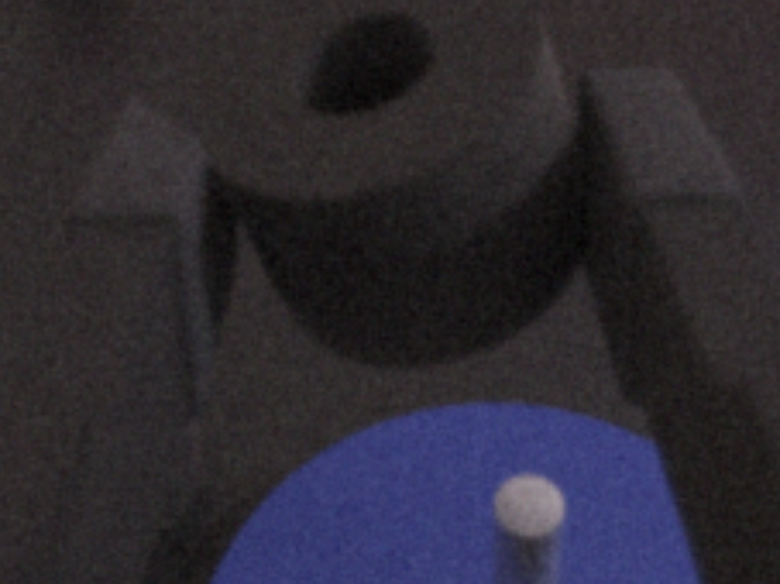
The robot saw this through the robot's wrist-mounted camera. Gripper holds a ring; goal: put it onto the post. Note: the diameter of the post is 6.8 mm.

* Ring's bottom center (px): [434, 235]
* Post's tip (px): [529, 505]
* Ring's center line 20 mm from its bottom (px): [368, 76]
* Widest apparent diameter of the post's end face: 70 px
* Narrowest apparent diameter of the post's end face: 59 px
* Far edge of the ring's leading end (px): [437, 123]
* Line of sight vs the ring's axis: 45 degrees
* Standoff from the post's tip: 26.5 mm
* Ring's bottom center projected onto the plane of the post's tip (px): [437, 421]
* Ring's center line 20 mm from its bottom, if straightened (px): [431, 59]
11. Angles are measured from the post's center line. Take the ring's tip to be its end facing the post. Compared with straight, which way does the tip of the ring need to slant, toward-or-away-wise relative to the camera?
Toward the camera
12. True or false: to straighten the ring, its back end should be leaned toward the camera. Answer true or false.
false
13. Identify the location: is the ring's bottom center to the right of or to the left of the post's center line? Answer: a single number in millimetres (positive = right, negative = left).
-9.2
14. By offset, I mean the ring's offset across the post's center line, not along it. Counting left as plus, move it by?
-9.2 mm
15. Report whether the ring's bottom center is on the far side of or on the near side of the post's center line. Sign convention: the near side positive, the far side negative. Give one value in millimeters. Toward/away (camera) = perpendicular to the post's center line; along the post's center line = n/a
-9.7
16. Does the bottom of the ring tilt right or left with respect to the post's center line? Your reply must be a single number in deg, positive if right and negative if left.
+15
